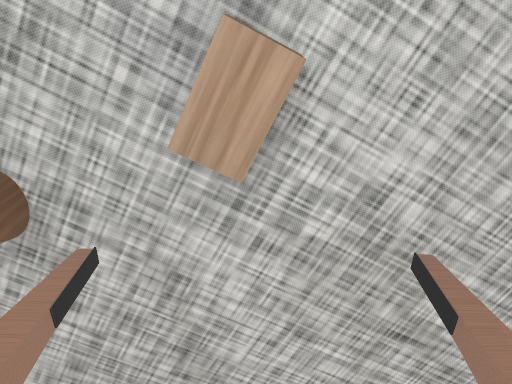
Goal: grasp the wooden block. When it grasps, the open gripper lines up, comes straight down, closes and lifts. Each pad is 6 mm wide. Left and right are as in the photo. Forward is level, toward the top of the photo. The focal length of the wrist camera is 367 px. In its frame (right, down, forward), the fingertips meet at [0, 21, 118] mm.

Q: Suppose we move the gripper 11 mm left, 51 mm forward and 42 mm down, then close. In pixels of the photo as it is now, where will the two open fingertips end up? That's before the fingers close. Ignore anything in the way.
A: [87, 72] and [363, 77]

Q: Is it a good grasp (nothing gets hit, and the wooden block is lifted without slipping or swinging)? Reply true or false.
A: true
